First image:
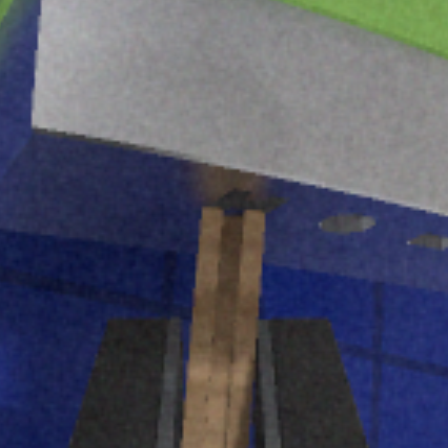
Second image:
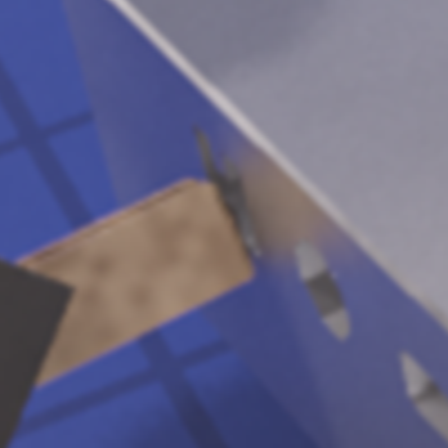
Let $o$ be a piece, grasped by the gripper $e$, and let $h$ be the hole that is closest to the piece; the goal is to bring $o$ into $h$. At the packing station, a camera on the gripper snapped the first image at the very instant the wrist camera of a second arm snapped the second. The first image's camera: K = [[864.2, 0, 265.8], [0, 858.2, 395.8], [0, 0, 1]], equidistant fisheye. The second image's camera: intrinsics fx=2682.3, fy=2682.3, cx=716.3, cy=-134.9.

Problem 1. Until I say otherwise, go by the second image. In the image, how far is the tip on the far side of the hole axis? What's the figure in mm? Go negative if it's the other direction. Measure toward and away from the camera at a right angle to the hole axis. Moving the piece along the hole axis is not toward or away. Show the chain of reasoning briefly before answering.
The second image: tip at (226, 224), hole at (226, 189)
The first image: tip at (233, 216), hole at (246, 204)
Let g be the gap along the axis, d the offset away from the second image's camera, and s the offset downward in the second image
s ≈ 2.6 mm
In the second image it looks 1.1 mm out along the axis: 0.97 g + 0.25 d = 1.1
In the first image it looks -1.7 mm across the axis (right is positive): -1.0 d + 0.09 s = -1.7
Solving: g = 0.6 mm, d = 1.9 mm
Answer: 1.9
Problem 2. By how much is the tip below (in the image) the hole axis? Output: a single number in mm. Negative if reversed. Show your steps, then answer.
Tip at (226, 224), hole at (226, 189)
Gap along the axis ≈ 0.6 mm
Pushed straight in, it lands at (233, 221)
Its miss has a component of 32.3 px toward the bottom of the picture
Scale that way ≈ 12.39 px/mm
Offset = 32.3 / 12.39 = 2.6 mm
Answer: 2.6
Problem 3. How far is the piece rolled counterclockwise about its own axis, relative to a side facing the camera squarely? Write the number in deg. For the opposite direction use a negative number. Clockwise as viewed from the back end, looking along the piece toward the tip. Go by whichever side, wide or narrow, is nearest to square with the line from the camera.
-8
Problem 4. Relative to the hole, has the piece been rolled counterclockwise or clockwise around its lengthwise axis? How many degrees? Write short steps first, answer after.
Across its tip, its midline runs from (208, 184) to (244, 264)
Matched to the hole, that would run from (214, 190) to (238, 258)
So it's rolled about 28° counterclockwise
Answer: counterclockwise, 28°
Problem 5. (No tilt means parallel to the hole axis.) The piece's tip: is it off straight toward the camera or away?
Toward, by 6°.
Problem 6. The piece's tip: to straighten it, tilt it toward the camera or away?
Away, by 6°.
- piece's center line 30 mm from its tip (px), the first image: (216, 433)
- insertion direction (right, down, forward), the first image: [-0.03, -0.99, 0.14]
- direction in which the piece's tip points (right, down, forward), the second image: [0.85, -0.40, 0.35]
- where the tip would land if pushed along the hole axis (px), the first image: (233, 212)
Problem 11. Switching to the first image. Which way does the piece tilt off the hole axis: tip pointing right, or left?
right
